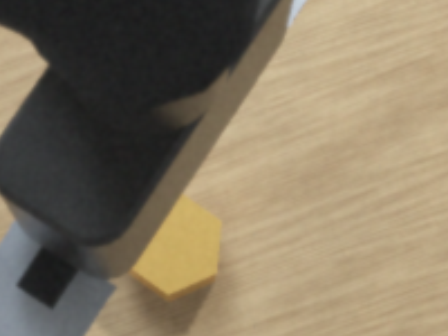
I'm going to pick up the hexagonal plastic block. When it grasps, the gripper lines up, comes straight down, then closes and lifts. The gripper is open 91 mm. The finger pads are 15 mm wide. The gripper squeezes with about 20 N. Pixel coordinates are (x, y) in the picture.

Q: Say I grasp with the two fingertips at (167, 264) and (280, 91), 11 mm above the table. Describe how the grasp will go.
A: A finger hits the hexagonal plastic block on the way in.
